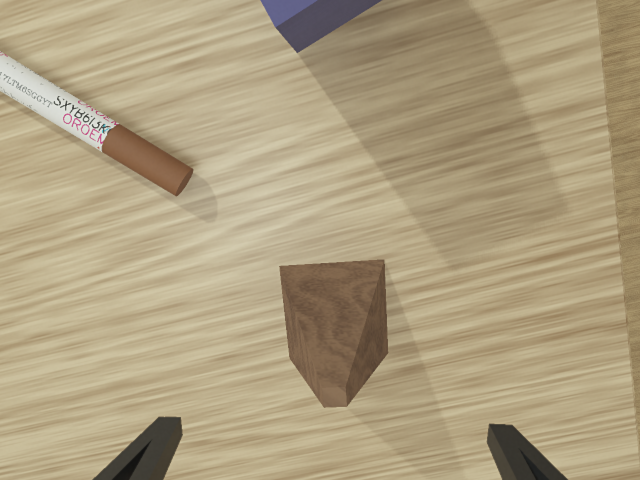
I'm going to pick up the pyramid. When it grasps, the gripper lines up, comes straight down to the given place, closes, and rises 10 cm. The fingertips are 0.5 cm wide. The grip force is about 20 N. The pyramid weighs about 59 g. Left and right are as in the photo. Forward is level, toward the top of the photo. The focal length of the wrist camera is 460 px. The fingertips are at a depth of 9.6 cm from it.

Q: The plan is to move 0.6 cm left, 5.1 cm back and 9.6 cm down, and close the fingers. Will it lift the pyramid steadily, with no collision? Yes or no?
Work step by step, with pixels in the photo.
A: Open fingertips: (248, 375) and (393, 378)
Their height above the table: 5.6 cm
Way in: clear.
The fingers overlap it by 2.2 cm from their tips.
Width at the pads: 2.2 cm
Once gripped, the pads press on it about 15° from head-on.
Weight: about 59 g
Center of mass: (335, 330), 0.5 cm horizontally from the middle of where it's gripped
The pads can hold that.
Answer: Yes

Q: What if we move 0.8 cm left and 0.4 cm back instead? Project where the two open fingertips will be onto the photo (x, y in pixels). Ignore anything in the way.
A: (148, 440) and (449, 447)

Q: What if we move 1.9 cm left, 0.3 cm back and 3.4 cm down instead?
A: (155, 352) and (380, 356)
